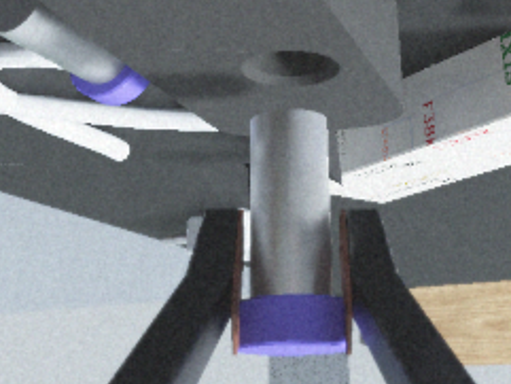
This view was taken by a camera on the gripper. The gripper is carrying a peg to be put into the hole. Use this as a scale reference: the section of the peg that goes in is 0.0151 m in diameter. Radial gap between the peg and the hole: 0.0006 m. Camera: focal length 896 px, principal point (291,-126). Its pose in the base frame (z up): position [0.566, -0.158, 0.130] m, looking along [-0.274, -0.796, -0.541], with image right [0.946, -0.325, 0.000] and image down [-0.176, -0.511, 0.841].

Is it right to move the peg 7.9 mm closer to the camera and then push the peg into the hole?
Yes. It's already straight, so go ahead.
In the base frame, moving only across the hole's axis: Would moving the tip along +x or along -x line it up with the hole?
+x
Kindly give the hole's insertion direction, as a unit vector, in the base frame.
[0.00, 0.00, -1.00]
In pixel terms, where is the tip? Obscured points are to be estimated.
(288,121)
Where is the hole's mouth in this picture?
(290,69)
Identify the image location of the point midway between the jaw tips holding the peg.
(291,228)
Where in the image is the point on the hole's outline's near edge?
(290,53)
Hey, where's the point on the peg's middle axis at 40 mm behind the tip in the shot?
(292,349)
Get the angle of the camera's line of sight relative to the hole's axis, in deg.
70 degrees
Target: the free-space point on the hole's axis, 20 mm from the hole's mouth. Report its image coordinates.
(290,174)
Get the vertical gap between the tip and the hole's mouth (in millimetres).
7.7 mm
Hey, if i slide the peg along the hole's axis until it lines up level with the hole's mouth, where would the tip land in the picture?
(288,83)
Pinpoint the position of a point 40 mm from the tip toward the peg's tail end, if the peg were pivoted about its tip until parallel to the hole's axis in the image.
(288,349)
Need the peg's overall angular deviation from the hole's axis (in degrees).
1 degree
